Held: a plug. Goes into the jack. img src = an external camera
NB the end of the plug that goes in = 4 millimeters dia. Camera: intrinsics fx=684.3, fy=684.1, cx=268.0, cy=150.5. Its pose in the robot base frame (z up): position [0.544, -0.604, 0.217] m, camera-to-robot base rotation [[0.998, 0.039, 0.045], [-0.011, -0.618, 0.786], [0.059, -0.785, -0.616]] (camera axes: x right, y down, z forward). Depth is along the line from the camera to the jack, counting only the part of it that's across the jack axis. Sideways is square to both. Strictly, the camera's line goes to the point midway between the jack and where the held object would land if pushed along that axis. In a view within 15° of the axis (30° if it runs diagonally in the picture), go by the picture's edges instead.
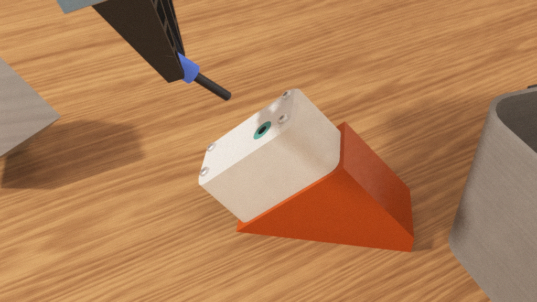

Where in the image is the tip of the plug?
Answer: (229, 97)

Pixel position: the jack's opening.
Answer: (262, 130)

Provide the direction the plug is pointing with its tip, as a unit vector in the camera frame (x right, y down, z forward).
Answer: [0.75, 0.46, 0.47]

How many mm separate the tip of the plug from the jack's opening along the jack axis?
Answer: 20.0 mm

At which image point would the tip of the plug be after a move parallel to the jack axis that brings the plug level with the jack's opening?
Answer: (262, 129)

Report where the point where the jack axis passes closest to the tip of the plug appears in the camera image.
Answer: (228, 98)

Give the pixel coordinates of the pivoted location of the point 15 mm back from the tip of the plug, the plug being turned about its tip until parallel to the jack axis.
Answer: (203, 72)

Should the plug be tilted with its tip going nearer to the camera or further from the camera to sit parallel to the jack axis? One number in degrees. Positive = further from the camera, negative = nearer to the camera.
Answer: -5

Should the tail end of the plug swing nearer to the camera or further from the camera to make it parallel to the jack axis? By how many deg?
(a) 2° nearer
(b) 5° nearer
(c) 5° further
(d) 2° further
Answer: c

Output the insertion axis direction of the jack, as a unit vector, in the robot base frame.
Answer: [0.71, -0.08, -0.70]

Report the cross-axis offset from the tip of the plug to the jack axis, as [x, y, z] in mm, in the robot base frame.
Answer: [-0.1, -0.6, 0.0]

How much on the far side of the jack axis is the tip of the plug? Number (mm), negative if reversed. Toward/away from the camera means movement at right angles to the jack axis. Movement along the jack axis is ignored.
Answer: 0.5

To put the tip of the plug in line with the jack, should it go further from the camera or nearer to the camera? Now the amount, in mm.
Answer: 0.5 mm nearer

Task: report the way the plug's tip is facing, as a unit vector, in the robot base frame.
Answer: [0.79, 0.08, -0.61]

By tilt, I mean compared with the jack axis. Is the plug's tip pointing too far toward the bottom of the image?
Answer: No
